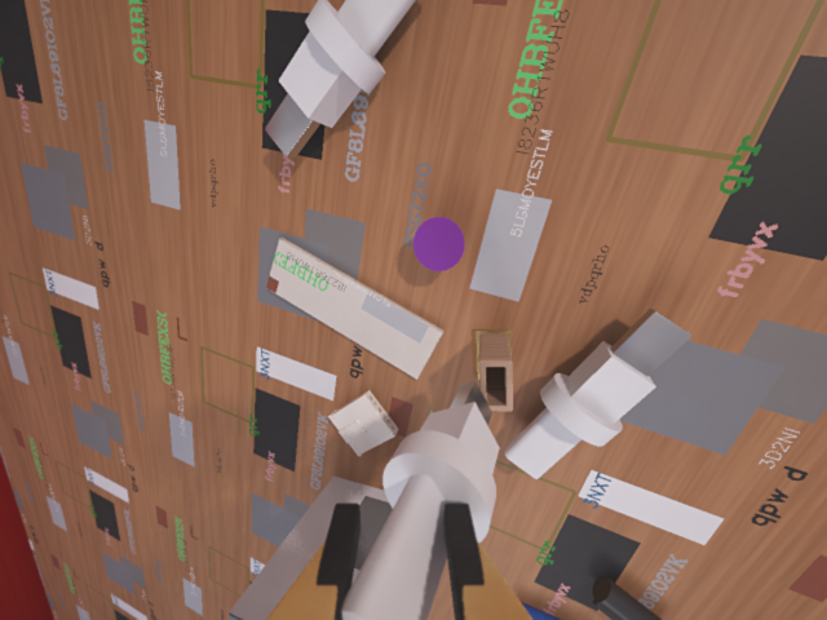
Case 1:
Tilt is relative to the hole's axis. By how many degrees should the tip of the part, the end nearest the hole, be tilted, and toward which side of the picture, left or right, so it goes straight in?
12° to the left

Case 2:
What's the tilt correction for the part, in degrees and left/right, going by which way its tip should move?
12° left

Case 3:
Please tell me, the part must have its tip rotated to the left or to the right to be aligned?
To the left.

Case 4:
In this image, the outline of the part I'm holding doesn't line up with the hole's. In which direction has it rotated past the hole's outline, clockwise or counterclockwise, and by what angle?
Counterclockwise, 24°.

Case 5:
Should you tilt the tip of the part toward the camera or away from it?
away

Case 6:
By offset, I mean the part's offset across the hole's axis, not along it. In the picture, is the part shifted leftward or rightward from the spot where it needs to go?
It's shifted leftward.

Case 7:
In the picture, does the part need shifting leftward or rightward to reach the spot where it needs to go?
It needs shifting rightward.

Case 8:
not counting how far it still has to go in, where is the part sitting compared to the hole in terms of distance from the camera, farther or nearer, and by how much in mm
farther, 4.5 mm

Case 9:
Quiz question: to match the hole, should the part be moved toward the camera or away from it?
Toward it

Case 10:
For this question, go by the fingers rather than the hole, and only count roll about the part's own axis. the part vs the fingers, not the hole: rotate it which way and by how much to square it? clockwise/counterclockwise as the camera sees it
clockwise, 31°
